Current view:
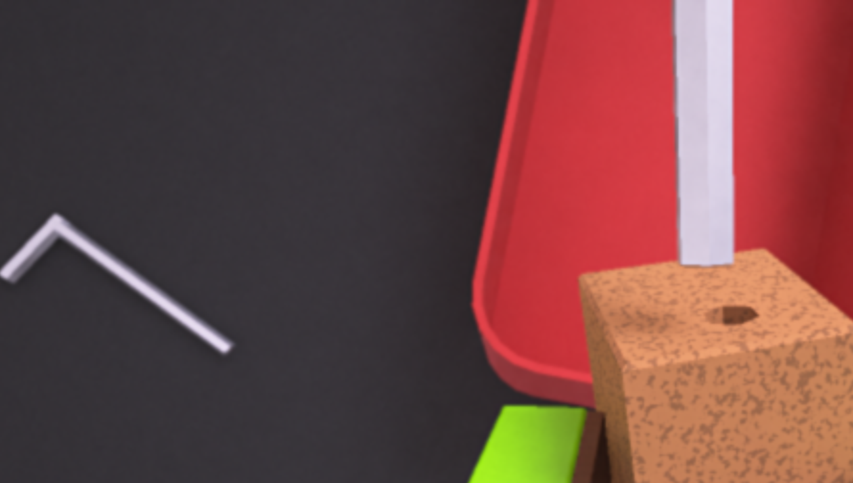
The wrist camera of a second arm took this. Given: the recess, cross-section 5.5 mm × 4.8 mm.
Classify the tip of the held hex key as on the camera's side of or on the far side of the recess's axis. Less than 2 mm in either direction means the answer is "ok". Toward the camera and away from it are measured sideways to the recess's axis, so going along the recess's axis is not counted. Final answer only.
camera's side
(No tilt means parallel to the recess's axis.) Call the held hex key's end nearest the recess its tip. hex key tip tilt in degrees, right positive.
-2.2
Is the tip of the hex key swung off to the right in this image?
No.
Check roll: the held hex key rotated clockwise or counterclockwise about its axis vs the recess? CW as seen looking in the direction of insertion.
clockwise
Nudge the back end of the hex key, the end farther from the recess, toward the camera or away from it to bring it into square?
Toward the camera
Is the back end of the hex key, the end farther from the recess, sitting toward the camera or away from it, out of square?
Away from it
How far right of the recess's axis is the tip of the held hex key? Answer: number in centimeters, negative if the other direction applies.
-0.21
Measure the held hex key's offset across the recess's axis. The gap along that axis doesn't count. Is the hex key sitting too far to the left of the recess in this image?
Yes
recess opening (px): [731, 314]
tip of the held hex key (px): [705, 266]
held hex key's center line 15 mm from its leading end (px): [702, 77]
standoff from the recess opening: 0.59 cm
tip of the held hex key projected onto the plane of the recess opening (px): [708, 330]
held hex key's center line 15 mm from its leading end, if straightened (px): [694, 77]
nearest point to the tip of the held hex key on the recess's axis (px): [728, 252]
